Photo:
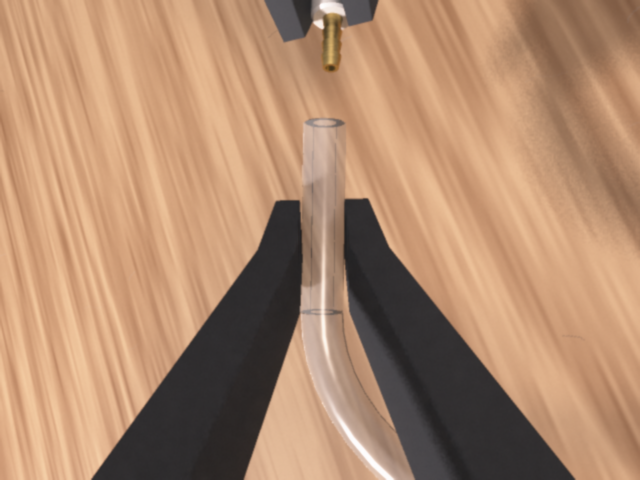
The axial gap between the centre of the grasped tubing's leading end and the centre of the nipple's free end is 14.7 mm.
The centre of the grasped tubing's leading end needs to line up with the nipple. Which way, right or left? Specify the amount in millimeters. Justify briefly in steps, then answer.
Leading end at (324, 122), nipple at (330, 68)
Gap along the axis ≈ 14.7 mm
Pushed straight on, it lands at (327, 66)
Its miss has a component of 3.7 px left
Scale that way ≈ 4.1 px/mm
Offset = 3.7 / 4.1 = 0.9 mm
Answer: Right, 0.9 mm

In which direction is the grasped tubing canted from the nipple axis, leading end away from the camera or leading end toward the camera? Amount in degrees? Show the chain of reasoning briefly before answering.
If it were straight, the grasped tubing would be seen about 65° from end-on
It's seen about 76° from end-on
Its back end leans 76 - 65 = 11° away from the camera, so its leading end points toward the camera
Answer: Toward, 11°

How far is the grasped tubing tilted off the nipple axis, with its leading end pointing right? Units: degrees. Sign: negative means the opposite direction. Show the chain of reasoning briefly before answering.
Leading end at (324, 122)
30 mm back along its center line: (322, 249)
If it were straight, that would be at (319, 247)
The difference has a component of 3.1 px right
At about 4.32 px/mm, that's 3.1 / 4.32 = 0.7 mm
Its back end leans asin(0.7 / 30) = 1° that way, so its leading end points left
Answer: -1
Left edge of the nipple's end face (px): (322, 67)
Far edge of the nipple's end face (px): (330, 72)
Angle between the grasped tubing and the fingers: 60°
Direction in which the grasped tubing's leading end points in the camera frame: [0.02, -1.00, 0.01]
